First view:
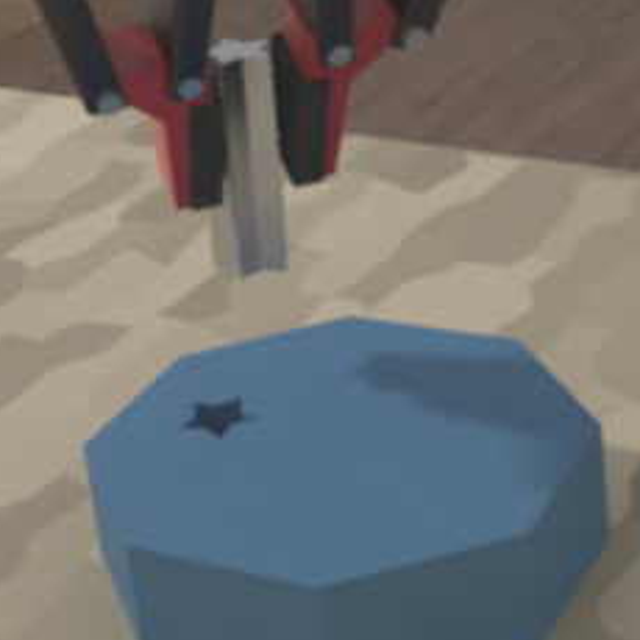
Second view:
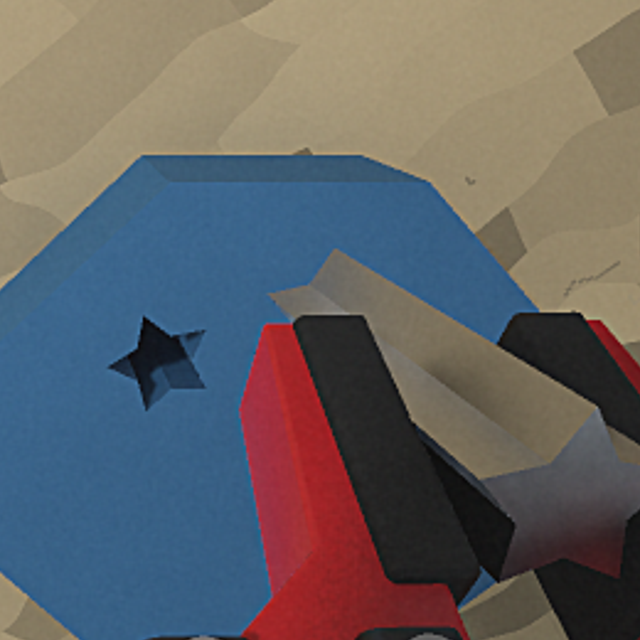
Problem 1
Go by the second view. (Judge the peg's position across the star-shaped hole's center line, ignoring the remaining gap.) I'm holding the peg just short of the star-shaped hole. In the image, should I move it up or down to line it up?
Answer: down

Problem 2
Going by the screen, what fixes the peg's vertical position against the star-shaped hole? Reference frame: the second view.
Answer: Bring it lower

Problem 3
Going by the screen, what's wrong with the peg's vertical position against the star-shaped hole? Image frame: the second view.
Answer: It's high

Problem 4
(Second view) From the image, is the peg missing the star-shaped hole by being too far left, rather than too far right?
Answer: No

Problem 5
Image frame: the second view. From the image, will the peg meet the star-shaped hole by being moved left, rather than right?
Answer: Yes

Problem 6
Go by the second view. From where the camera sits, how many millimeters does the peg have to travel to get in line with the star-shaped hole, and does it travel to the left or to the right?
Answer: 15.1 mm, to the left

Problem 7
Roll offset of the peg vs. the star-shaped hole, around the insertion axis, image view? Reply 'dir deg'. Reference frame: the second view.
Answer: cw 21.9

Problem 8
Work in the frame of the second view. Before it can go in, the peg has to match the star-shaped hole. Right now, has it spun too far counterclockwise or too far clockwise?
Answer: clockwise

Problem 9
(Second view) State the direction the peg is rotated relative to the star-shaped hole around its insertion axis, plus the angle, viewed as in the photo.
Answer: clockwise, 21.9°

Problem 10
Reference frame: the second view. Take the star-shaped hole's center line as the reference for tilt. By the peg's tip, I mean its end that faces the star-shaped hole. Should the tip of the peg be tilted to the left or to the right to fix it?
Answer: The tip should be tilted to the right.

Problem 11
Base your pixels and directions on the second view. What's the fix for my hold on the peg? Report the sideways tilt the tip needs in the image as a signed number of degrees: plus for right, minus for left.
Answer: 2.5°

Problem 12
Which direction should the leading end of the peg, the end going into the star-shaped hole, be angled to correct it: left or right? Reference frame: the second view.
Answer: right
